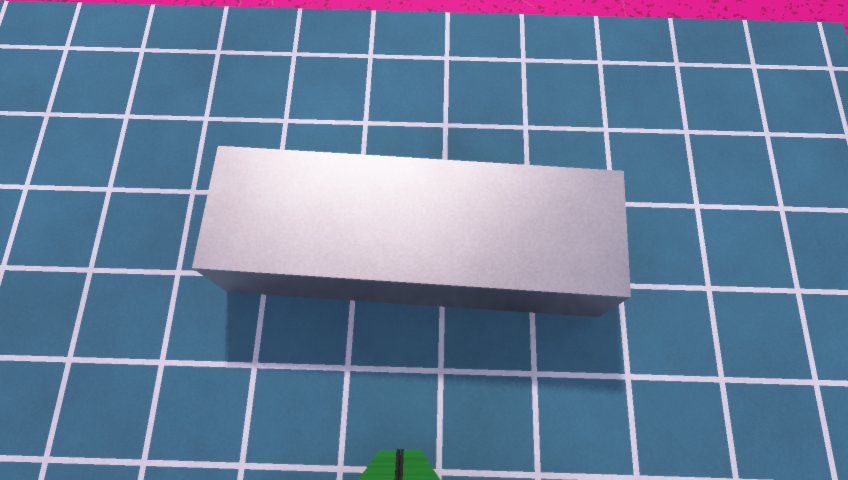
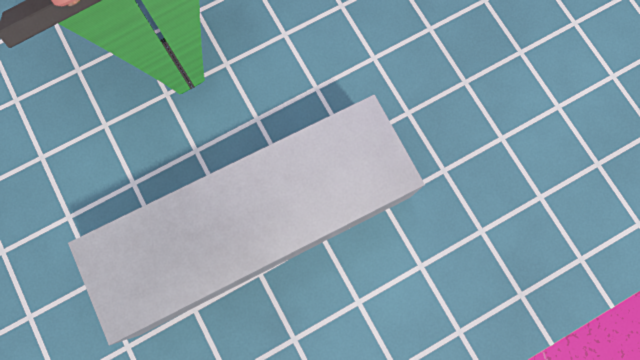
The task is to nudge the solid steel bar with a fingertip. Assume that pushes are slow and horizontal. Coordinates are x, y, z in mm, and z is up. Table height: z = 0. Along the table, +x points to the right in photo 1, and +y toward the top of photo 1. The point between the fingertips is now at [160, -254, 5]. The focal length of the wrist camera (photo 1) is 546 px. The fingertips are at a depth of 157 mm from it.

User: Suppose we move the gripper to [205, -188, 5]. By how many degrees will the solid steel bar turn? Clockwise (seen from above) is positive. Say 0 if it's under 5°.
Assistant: -20

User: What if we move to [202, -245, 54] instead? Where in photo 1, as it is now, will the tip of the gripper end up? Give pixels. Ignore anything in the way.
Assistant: [595, 424]
